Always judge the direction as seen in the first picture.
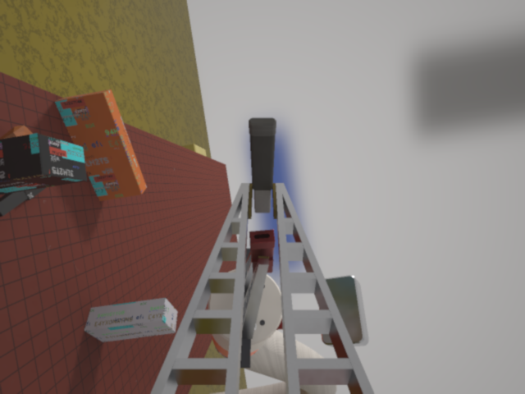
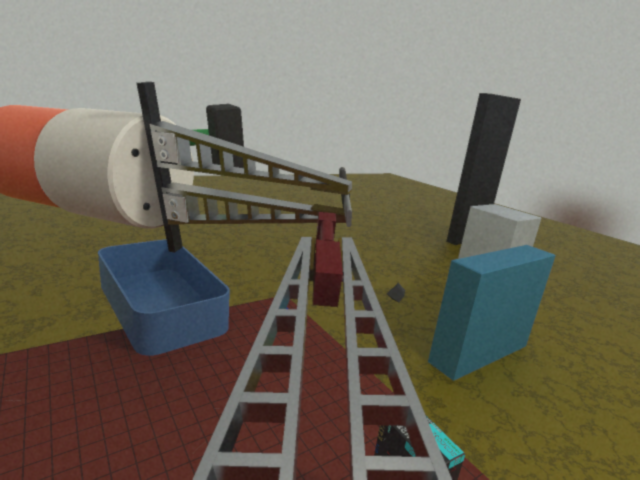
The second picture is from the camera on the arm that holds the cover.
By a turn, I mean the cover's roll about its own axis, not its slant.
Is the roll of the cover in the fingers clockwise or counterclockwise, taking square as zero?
Counterclockwise
